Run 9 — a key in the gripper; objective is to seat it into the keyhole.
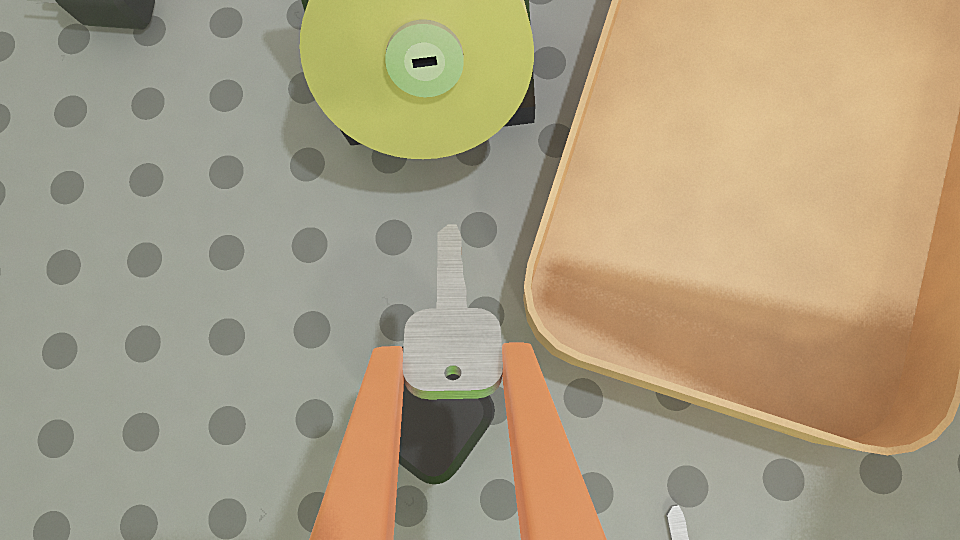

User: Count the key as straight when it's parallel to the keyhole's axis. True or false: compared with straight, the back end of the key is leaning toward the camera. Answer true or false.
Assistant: false
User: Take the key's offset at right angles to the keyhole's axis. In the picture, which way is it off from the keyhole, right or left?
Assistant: right
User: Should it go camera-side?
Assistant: Yes.
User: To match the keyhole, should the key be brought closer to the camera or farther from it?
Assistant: Closer
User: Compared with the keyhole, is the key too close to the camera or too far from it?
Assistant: Too far
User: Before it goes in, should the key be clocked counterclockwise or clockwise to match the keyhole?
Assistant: counterclockwise
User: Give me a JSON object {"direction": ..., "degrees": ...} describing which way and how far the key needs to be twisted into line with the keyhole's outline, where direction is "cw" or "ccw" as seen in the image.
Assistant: {"direction": "ccw", "degrees": 7}
